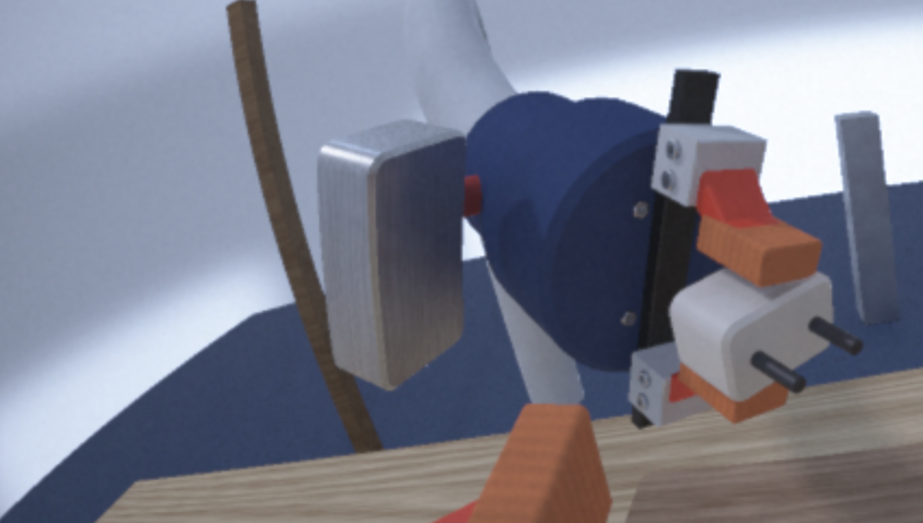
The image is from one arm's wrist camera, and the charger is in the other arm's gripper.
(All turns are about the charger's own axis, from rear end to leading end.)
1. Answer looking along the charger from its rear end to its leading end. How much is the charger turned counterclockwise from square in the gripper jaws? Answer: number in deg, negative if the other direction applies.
-17
